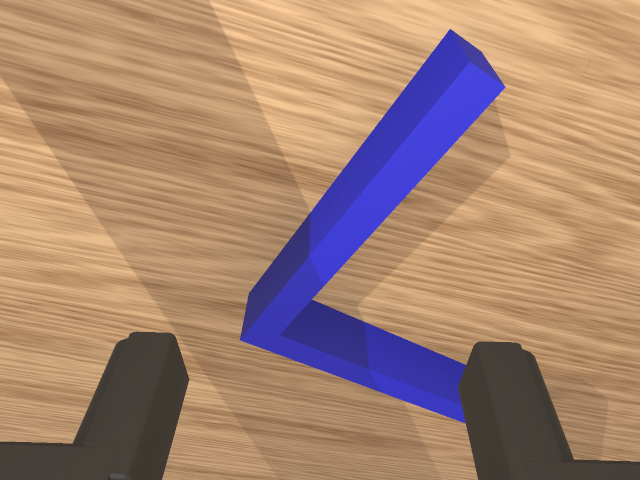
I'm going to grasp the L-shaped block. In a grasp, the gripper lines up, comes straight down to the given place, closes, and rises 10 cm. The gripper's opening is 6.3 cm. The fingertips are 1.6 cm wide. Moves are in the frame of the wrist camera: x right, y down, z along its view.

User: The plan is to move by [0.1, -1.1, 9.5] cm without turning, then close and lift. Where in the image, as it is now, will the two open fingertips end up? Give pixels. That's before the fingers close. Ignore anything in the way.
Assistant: [250, 275] and [396, 279]

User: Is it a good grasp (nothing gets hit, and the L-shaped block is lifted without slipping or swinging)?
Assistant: No
